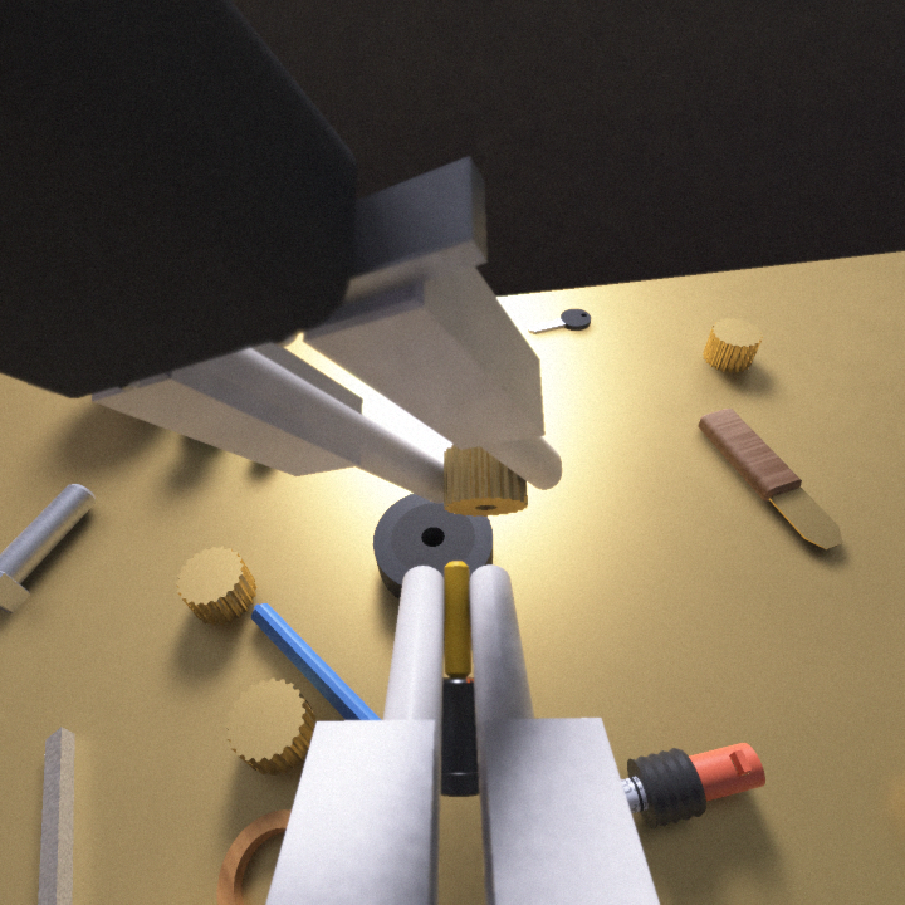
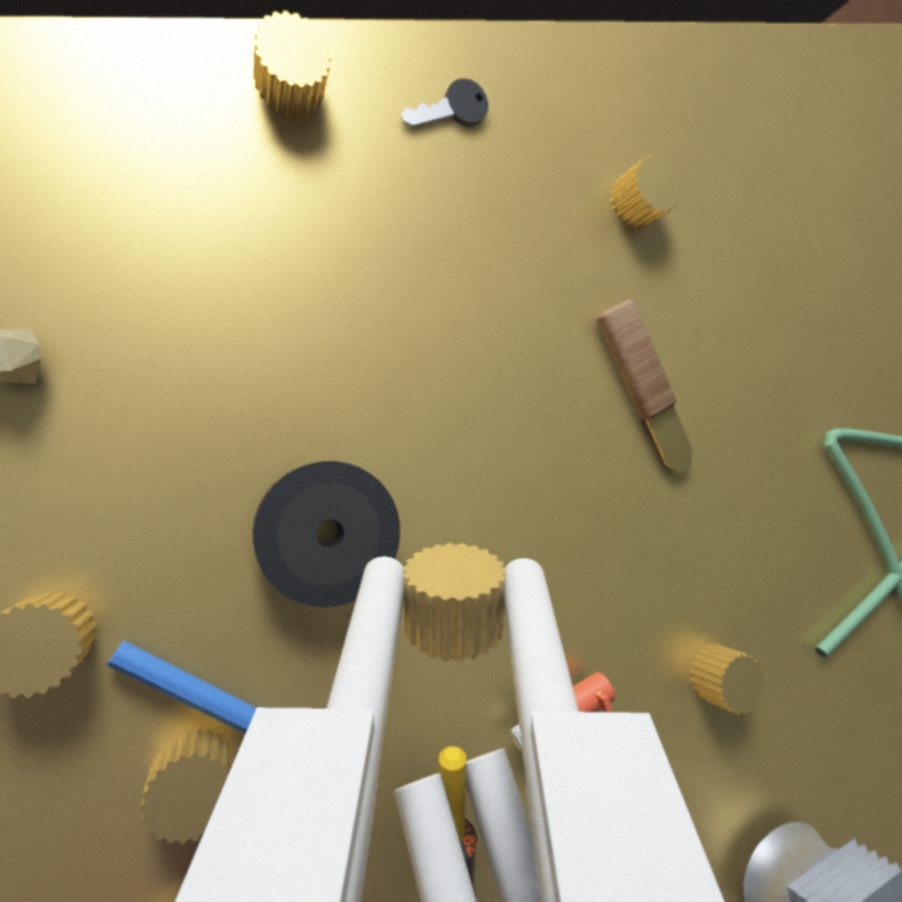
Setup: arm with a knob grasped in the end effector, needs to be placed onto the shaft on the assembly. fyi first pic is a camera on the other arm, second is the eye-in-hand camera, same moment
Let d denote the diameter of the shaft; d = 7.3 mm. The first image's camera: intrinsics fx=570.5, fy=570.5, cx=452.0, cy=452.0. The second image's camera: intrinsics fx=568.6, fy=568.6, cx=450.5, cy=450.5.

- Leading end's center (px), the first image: (485, 507)
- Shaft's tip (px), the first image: (456, 562)
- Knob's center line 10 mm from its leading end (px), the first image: (485, 479)
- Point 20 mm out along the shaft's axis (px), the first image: (455, 495)
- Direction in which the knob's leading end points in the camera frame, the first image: [0.01, 0.95, -0.32]
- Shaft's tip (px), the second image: (452, 753)
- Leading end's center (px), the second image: (453, 627)
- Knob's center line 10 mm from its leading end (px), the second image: (454, 598)
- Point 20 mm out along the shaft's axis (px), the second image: (453, 694)
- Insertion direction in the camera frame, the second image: [-0.01, 0.93, 0.36]
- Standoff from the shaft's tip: 21.2 mm
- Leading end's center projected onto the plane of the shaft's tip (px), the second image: (453, 685)
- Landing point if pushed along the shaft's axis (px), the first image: (487, 570)
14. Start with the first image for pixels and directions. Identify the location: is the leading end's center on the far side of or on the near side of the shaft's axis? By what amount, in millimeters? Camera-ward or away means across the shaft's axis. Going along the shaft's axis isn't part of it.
22.4 mm to the far side
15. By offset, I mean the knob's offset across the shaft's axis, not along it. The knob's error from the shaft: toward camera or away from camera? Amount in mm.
Away from camera, 22.4 mm.
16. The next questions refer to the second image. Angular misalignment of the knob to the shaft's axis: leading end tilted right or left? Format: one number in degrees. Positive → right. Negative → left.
0
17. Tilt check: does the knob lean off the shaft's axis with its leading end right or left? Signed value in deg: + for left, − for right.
0
